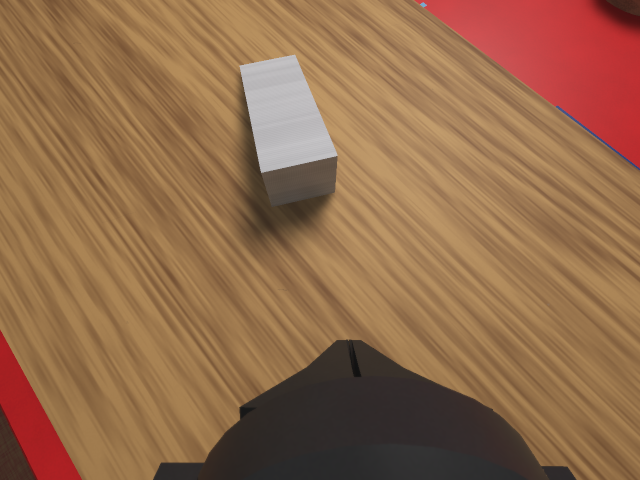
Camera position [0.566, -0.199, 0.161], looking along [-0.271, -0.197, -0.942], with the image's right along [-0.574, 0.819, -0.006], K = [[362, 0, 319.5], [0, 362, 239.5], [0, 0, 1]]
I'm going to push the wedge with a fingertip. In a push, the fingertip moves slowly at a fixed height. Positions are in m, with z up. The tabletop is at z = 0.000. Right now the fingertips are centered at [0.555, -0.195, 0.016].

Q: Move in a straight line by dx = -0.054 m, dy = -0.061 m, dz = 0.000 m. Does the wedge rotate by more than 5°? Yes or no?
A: No
